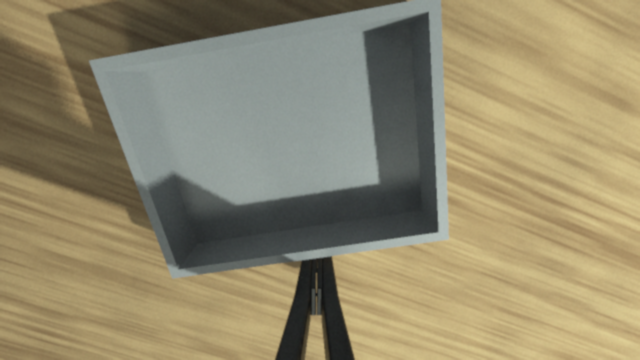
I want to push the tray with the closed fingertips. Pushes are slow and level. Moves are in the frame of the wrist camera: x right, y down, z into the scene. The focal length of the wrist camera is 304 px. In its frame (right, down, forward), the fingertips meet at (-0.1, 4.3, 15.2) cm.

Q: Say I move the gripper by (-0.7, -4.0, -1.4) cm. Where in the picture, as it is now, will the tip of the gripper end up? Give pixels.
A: (300, 186)

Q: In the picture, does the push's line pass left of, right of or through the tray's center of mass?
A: Through it

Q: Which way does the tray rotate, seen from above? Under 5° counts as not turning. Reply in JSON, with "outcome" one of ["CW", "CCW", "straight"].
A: {"outcome": "straight"}
